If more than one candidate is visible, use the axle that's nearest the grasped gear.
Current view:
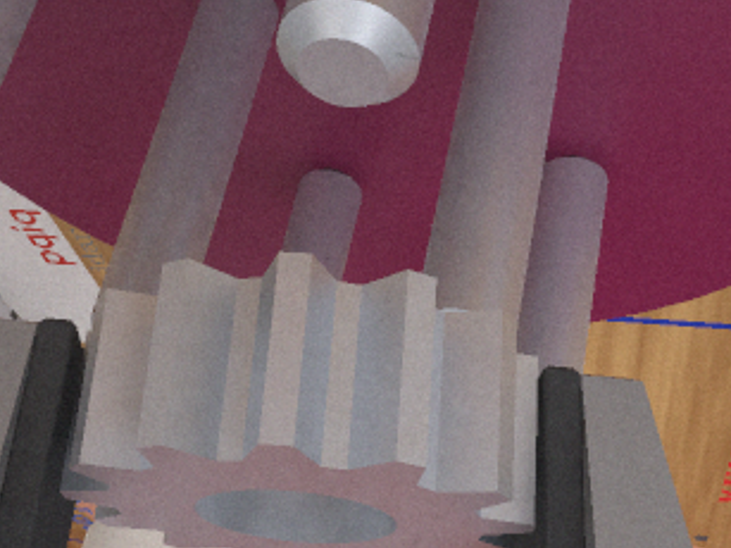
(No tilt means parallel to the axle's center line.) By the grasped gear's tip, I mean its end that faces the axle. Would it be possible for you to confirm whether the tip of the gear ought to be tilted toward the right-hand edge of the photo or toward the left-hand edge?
It ought to be tilted toward the right-hand edge.
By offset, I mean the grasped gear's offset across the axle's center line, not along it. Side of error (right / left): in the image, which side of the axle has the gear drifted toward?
Right
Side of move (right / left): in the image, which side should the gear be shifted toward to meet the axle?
Left
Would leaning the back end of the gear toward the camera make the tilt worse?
No
